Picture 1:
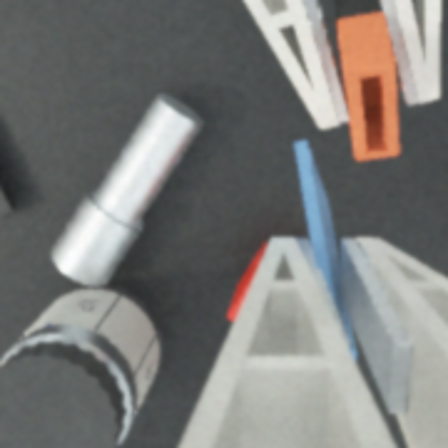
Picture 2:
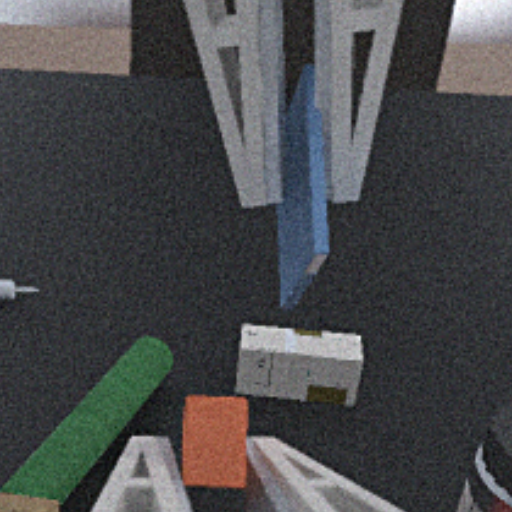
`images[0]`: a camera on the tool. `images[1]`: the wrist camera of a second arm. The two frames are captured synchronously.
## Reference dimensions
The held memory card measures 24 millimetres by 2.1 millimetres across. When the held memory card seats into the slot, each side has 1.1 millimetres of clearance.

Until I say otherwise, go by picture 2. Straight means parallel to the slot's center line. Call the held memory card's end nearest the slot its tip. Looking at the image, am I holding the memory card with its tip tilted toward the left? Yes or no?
No
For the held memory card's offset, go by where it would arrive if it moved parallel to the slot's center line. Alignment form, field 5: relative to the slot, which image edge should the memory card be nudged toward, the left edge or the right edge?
Left edge
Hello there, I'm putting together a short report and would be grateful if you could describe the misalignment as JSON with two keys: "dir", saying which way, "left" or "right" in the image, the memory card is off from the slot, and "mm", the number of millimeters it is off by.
{"dir": "right", "mm": 14.5}
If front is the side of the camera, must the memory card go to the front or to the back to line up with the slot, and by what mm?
To the back, 10.7 mm.
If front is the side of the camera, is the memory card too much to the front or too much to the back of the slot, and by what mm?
Too much to the front, 10.7 mm.
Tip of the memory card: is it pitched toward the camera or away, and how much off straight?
Toward, 2.6°
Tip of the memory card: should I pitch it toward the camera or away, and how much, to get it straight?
Away, 2.6°
